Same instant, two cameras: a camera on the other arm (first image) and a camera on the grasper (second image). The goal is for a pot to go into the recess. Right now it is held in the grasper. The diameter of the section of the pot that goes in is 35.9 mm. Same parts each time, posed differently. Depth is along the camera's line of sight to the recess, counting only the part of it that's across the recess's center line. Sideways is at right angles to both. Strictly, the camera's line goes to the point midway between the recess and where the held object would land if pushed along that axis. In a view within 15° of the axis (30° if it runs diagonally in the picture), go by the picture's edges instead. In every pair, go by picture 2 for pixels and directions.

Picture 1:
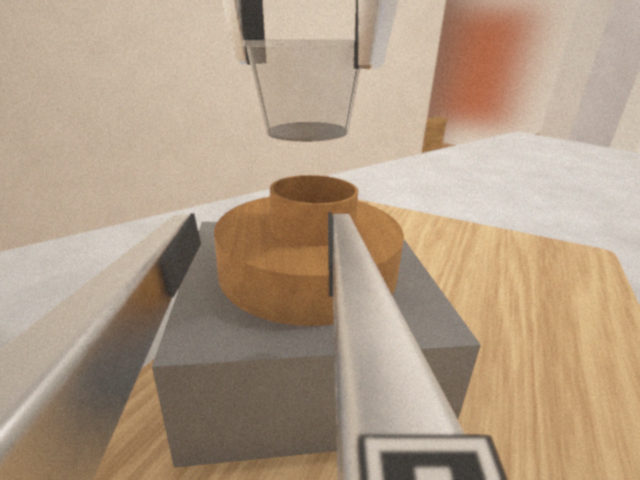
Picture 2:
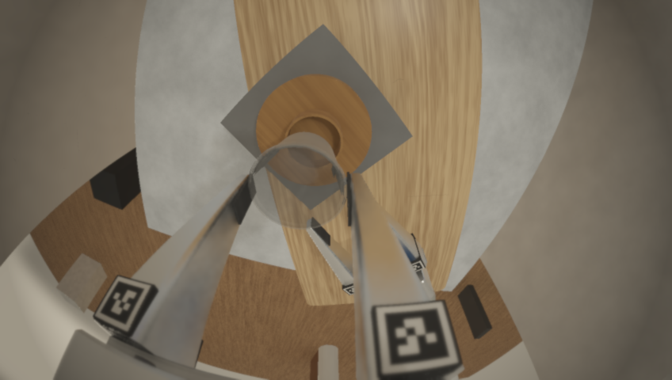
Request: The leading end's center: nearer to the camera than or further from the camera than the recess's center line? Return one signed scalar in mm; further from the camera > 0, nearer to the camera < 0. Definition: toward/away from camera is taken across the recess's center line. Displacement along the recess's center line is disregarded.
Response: 2.6

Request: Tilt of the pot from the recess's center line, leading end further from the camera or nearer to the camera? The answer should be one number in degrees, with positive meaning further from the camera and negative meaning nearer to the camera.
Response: -3

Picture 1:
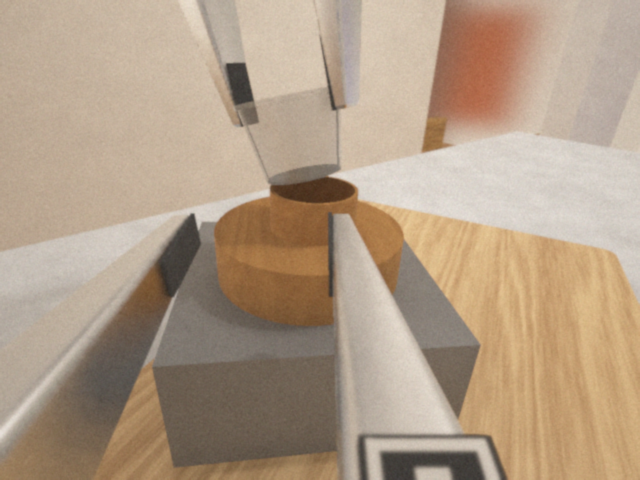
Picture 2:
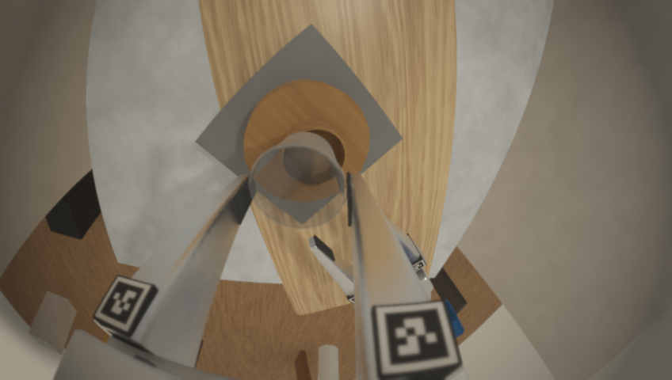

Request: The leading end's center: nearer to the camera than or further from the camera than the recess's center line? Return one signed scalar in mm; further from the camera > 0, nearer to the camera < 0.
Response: -3.9

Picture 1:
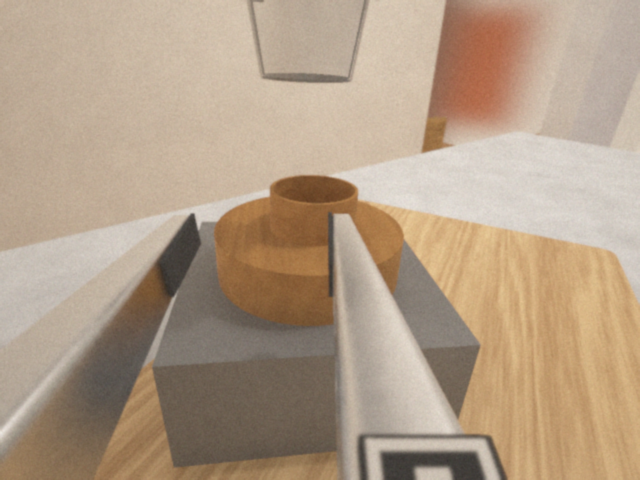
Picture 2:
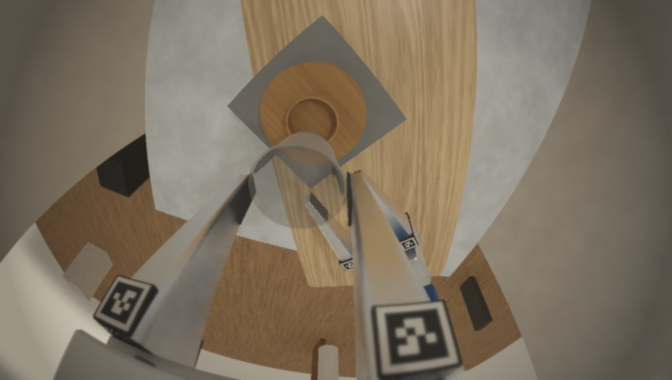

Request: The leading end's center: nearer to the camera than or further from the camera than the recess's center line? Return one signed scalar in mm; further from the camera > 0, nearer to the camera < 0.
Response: 8.4

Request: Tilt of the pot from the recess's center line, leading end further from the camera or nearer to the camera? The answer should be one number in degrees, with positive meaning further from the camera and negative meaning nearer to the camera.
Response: 0

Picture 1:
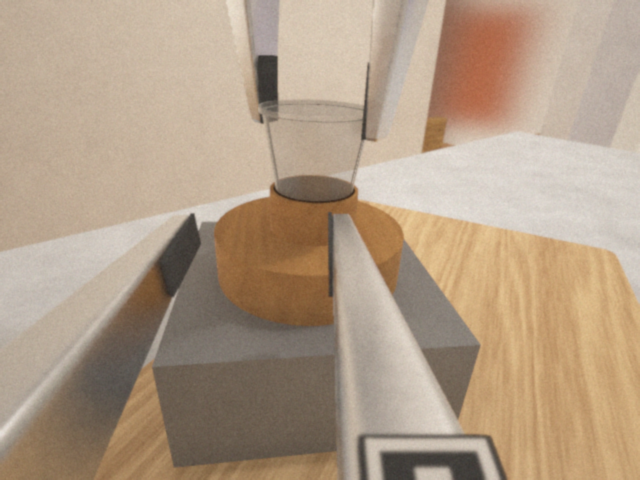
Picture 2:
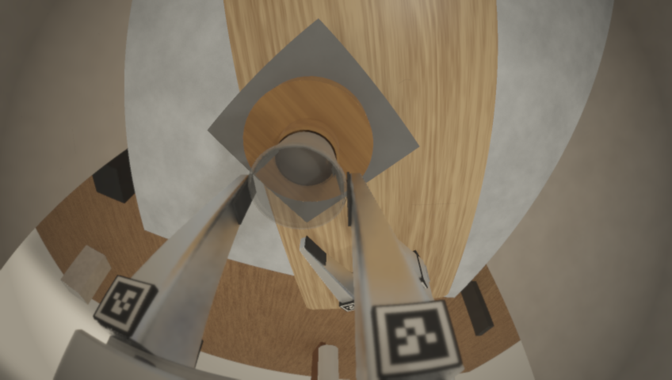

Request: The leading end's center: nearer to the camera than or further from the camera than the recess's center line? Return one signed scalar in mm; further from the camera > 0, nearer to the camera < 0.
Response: 0.0

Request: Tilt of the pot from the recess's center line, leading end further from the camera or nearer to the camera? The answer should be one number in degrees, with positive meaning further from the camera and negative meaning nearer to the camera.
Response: 0

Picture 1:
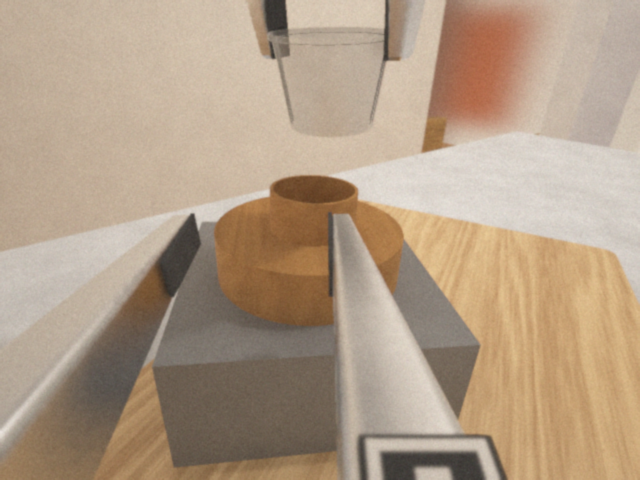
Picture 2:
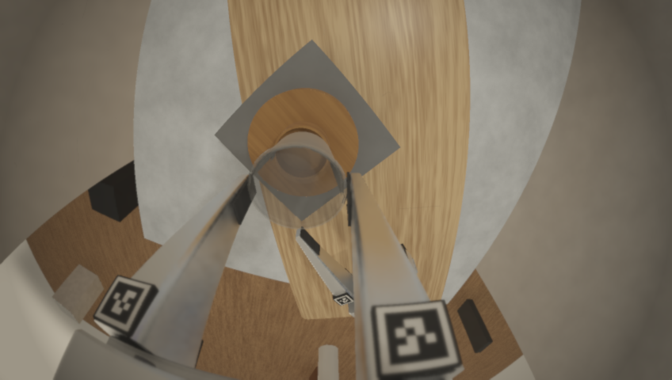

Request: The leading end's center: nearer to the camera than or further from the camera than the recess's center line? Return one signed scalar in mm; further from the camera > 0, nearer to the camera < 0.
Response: -6.7

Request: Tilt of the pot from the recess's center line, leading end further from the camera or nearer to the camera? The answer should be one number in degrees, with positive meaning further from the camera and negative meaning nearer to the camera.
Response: -6

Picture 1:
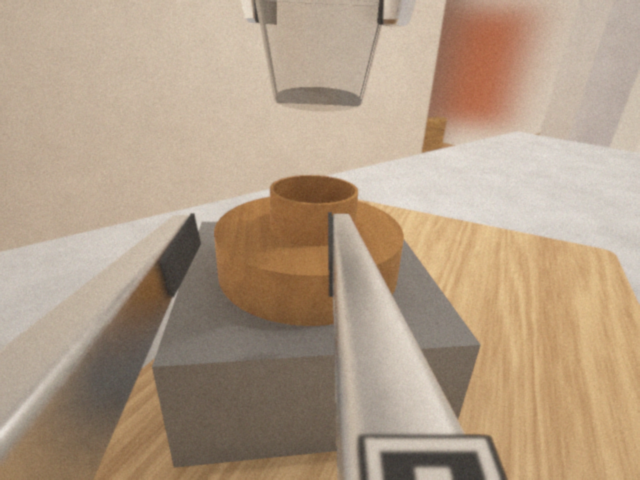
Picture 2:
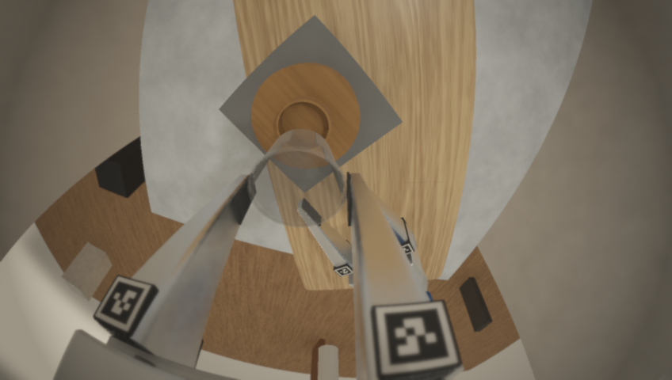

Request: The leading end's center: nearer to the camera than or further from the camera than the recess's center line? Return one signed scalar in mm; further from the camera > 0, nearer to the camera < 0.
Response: 3.7

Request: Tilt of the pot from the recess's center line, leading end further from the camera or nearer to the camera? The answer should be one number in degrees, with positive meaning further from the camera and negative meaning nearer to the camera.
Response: -4
